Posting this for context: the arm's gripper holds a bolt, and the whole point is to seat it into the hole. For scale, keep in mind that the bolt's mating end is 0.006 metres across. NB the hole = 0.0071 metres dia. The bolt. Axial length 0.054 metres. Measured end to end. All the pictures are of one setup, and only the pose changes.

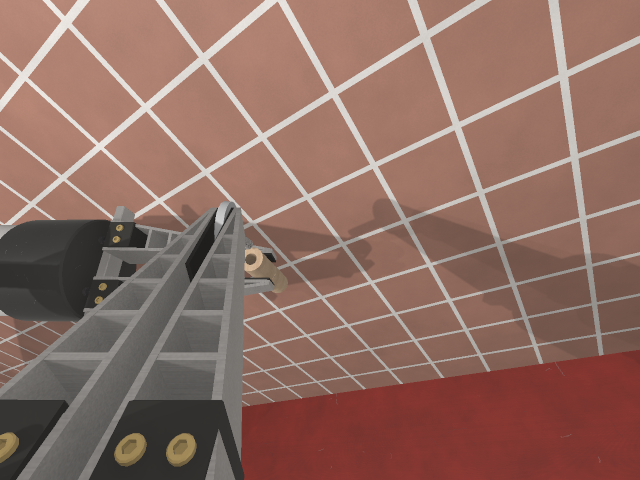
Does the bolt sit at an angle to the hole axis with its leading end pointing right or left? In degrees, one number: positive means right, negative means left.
-10
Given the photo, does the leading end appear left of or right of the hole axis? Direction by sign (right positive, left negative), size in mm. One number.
-0.8
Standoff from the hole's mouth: 4.0 mm

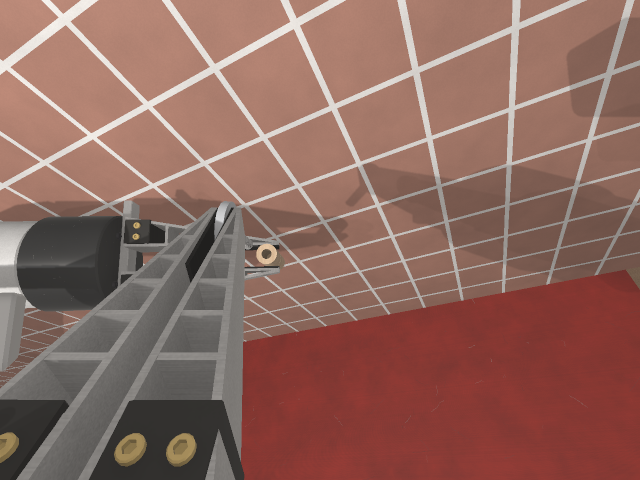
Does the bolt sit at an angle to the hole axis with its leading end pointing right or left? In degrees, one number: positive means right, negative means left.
0
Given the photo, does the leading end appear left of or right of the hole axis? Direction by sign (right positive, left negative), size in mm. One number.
-4.4
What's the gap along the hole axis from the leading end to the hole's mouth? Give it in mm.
Can't tell exactly when looking along the axis: about 31 to 55 mm. A side view would help.

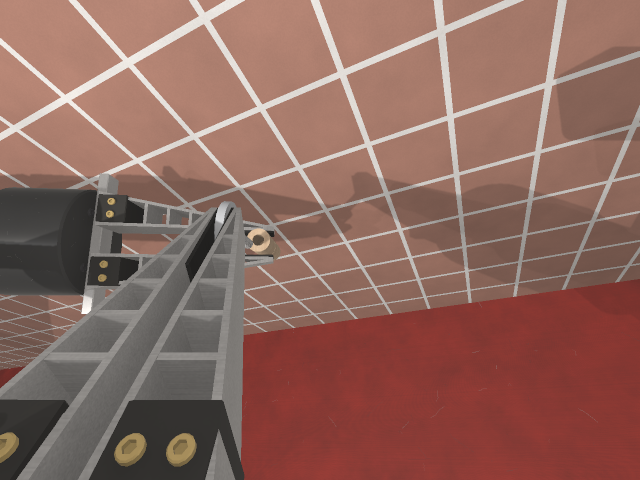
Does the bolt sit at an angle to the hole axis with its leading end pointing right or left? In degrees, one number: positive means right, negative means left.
0
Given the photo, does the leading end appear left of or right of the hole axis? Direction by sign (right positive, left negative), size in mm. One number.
-3.9
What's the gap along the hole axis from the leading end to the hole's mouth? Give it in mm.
Can't tell exactly when looking along the axis: about 3 to 23 mm. A side view would help.

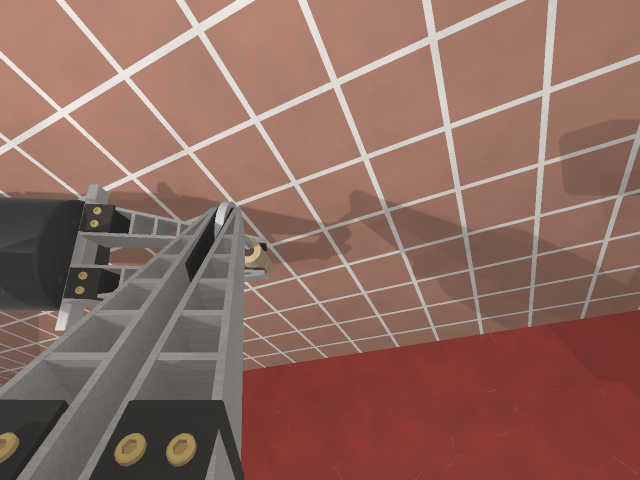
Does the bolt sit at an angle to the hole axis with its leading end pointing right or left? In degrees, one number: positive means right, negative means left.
-1
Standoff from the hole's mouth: 0.4 mm

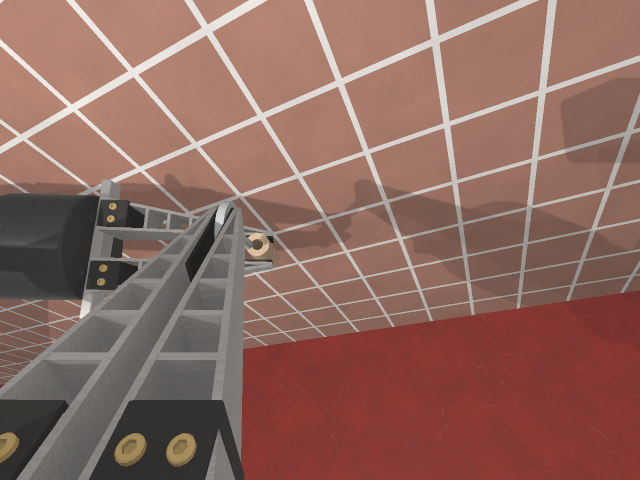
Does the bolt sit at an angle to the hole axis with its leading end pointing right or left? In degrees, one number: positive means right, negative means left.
0
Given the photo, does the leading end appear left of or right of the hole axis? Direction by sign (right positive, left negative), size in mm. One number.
-3.1
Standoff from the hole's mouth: 11.3 mm

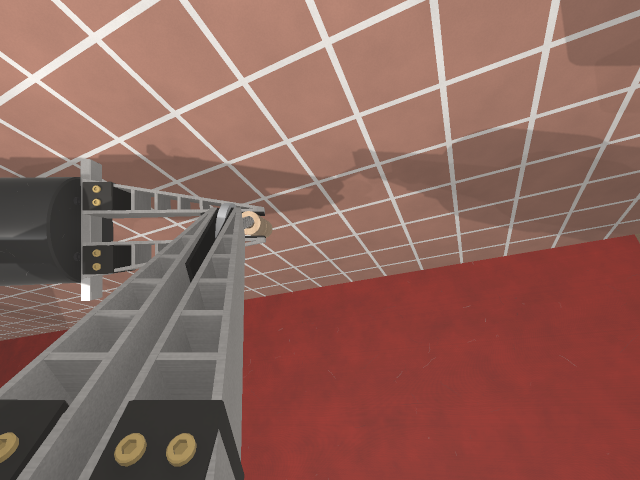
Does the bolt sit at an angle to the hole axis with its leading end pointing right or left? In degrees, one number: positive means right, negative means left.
1
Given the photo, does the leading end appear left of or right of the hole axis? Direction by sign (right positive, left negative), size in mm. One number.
2.3
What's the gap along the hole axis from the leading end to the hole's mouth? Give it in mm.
Can't tell exactly when looking along the axis: about 2 to 23 mm. A side view would help.

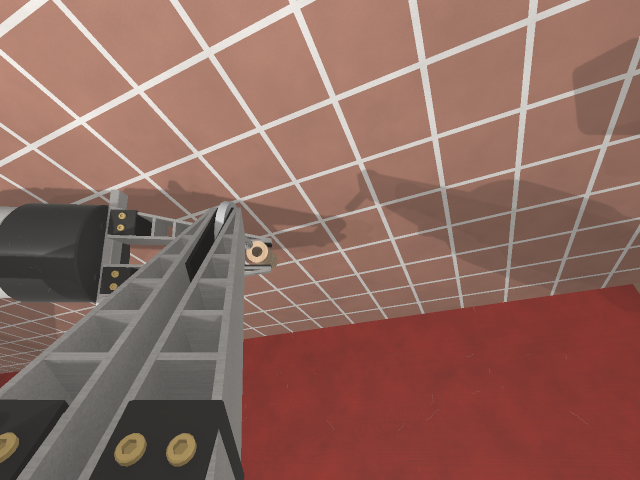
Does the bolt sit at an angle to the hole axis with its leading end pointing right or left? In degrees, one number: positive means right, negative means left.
0
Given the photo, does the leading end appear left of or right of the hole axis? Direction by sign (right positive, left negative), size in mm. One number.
0.0
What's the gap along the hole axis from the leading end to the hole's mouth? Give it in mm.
Can't tell exactly when looking along the axis: about 20 to 42 mm. A side view would help.

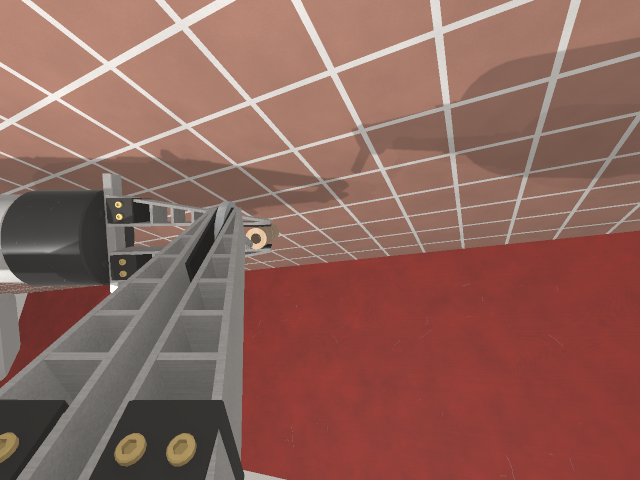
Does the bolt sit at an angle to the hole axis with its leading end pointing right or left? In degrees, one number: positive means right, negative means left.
-2
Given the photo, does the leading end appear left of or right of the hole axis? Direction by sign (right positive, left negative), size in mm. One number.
2.1
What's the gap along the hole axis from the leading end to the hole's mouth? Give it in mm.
Can't tell exactly when looking along the axis: about 22 to 45 mm. A side view would help.
